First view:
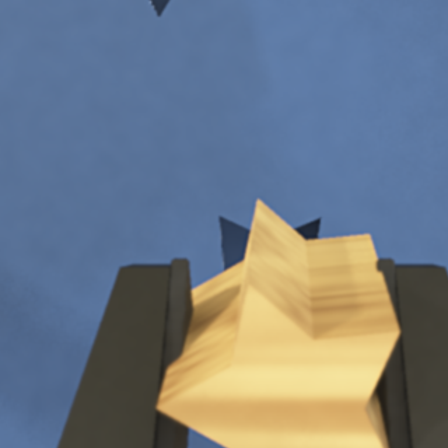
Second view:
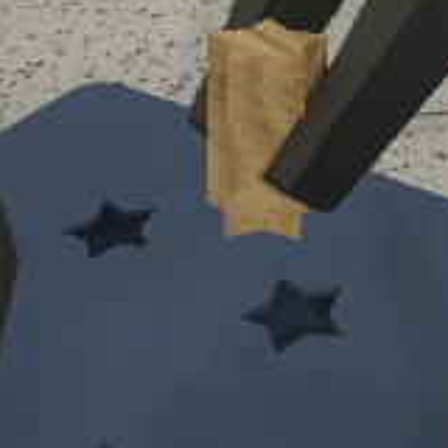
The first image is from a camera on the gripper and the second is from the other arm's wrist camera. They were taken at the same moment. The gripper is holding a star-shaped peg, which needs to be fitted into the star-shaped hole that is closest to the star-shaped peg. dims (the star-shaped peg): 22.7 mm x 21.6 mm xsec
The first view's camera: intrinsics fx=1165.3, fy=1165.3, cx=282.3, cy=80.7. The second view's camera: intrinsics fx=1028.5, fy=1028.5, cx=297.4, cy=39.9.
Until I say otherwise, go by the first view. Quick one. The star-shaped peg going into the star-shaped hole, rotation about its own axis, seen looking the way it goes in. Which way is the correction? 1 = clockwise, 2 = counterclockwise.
2

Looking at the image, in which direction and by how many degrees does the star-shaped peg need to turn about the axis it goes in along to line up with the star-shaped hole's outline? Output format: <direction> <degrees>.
counterclockwise 17

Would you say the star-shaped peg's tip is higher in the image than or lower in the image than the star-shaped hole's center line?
Higher

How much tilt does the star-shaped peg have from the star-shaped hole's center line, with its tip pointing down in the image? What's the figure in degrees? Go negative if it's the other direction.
-8
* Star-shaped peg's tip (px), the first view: x=288, y=291
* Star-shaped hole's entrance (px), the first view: x=268, y=287
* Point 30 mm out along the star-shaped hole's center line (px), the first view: x=262, y=324
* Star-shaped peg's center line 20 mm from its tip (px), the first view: x=289, y=347
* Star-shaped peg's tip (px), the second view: x=263, y=211
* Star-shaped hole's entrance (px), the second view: x=295, y=313
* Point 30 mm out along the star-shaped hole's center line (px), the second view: x=284, y=195
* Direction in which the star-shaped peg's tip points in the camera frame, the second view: [-0.03, 0.93, 0.38]
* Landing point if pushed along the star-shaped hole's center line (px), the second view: x=274, y=312
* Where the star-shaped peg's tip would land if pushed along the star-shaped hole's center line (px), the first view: x=290, y=264
